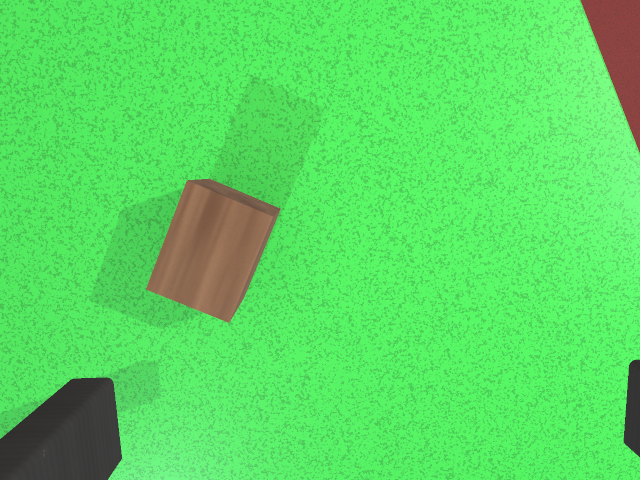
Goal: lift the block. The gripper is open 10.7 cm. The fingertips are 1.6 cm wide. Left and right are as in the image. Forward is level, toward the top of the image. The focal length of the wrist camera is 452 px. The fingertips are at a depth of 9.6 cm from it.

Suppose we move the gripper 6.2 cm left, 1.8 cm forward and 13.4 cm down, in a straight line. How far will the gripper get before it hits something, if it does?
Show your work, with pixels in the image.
Path of the gripper's tip: (371, 411) to (217, 236)
Height above the table: 14.1 cm to 0.7 cm
Nothing is in the way.
Answer: All the way
